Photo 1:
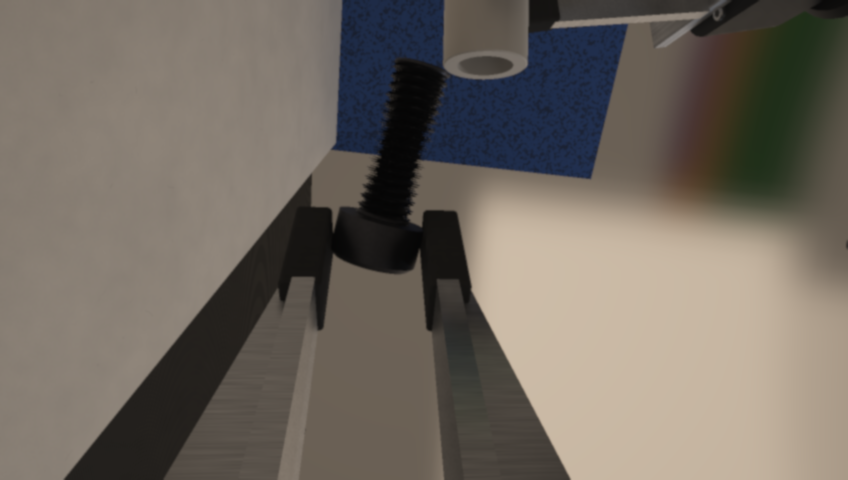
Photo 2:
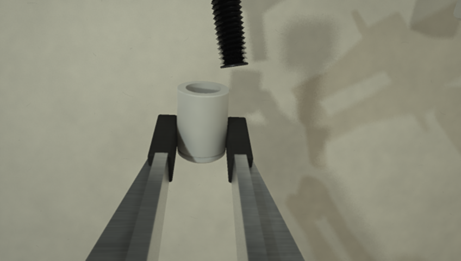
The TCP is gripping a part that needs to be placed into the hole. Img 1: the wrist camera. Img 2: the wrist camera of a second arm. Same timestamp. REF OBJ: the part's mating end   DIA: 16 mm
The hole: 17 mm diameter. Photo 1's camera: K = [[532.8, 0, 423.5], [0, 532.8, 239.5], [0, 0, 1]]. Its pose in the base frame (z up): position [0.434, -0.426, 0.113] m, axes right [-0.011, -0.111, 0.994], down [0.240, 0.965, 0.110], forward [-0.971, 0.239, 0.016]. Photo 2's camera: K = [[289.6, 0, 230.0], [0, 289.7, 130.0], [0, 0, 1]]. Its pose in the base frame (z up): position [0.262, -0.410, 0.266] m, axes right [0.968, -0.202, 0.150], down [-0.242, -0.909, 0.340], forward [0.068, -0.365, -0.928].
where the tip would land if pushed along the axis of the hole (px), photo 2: (233, 78)
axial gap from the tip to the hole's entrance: 6.6 mm
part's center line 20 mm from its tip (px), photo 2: (229, 28)
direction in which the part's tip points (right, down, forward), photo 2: [0.13, 0.97, 0.21]
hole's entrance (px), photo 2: (203, 87)
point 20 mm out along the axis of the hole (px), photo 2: (204, 45)
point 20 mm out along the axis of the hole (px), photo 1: (483, 131)
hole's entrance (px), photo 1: (485, 66)
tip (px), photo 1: (422, 66)
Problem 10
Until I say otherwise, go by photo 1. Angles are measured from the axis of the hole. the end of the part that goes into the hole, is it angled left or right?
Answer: right
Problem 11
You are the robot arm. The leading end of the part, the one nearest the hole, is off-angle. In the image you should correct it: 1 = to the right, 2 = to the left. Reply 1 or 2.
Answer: 2
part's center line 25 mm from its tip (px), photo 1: (399, 156)
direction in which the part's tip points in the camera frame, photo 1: [0.26, -0.95, -0.14]
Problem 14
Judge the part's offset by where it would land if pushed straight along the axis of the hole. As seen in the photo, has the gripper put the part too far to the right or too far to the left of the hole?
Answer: It has put it too far to the left.
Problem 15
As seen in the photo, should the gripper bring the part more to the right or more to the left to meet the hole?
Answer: It should bring it more to the right.
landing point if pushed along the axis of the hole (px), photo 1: (423, 42)
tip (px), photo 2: (234, 66)
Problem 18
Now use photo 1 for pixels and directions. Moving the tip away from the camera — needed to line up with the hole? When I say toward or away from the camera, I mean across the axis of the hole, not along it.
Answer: yes
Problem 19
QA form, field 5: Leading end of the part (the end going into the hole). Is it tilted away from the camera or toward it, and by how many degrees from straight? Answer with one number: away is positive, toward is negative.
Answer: -8.8°
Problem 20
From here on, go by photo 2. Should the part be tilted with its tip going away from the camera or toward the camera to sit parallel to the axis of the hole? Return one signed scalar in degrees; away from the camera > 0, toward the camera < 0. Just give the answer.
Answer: 13.0
